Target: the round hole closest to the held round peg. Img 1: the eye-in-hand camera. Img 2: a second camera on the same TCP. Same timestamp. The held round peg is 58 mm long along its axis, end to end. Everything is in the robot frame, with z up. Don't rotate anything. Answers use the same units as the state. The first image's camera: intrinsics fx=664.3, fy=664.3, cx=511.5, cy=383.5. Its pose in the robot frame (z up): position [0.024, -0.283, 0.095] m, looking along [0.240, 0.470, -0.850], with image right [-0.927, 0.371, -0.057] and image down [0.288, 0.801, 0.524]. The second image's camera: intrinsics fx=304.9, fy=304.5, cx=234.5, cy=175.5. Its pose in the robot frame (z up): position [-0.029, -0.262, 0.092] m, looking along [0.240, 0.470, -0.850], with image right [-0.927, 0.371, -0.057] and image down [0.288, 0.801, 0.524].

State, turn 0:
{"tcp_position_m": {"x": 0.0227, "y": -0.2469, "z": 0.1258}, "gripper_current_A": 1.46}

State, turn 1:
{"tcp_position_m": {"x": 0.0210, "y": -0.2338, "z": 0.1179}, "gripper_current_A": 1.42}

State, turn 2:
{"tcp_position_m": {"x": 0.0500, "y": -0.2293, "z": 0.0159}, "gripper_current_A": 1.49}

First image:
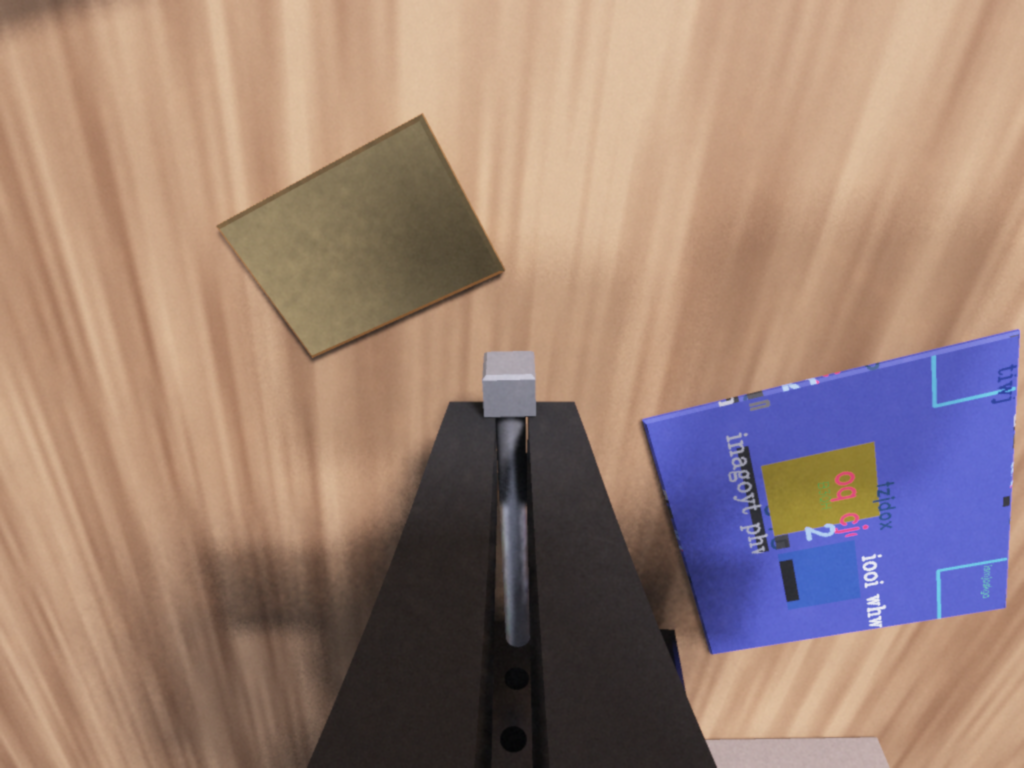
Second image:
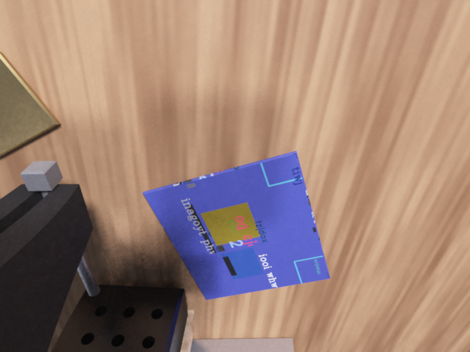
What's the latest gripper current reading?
1.49 A

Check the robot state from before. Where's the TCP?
{"x": 0.0500, "y": -0.2293, "z": 0.0159}

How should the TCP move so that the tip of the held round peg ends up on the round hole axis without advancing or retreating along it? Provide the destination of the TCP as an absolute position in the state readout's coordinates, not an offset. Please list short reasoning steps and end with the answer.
Now at {"x": 0.0500, "y": -0.2293, "z": 0.0159}
Move by {"x": 0.0001, "y": -0.0001, "z": 0.0001}
x: 0.0500 + 0.0001 = 0.0501
y: -0.2293 - 0.0001 = -0.2294
z: 0.0159 + 0.0001 = 0.0160
So: {"x": 0.0501, "y": -0.2294, "z": 0.0160}
